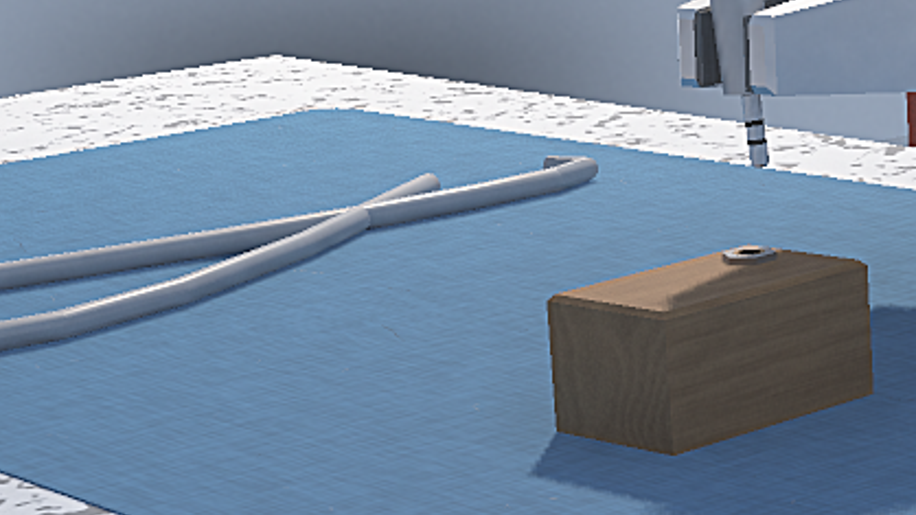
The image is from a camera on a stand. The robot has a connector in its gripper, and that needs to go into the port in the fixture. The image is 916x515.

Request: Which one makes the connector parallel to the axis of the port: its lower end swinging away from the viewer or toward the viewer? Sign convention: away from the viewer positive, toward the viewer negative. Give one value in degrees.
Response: 2
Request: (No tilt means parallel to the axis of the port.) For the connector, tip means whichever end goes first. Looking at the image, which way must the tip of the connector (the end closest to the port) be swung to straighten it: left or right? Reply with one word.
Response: left
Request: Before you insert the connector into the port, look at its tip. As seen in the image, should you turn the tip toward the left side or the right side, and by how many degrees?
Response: The left side, 5 degrees
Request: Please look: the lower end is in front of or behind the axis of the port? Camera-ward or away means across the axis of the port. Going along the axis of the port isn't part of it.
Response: behind
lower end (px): (760, 166)
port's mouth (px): (749, 252)
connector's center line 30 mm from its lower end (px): (737, 3)
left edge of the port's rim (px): (737, 252)
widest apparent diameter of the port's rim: 23 px
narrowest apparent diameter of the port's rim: 5 px
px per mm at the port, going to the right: 5.5
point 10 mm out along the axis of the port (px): (746, 198)
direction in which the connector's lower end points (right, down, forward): [0.15, 0.96, 0.22]
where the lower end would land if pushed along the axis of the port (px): (765, 247)
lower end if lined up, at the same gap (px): (744, 170)
